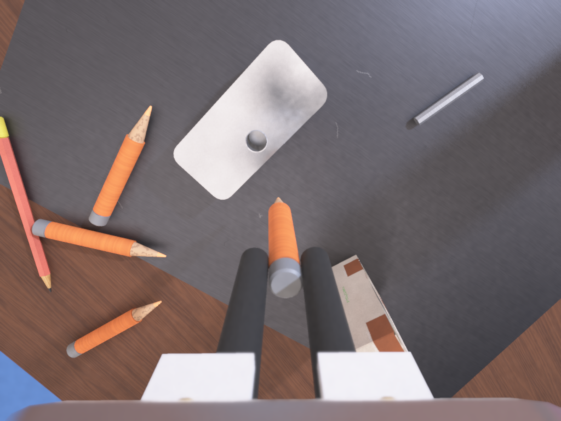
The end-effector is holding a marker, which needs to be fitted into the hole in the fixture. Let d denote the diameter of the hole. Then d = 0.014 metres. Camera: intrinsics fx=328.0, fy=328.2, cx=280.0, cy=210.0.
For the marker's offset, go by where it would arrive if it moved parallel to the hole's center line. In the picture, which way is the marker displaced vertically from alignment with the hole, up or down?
Down
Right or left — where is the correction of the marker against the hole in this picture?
Left
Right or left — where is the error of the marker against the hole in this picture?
Right
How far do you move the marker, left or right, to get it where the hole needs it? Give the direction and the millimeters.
15 mm left
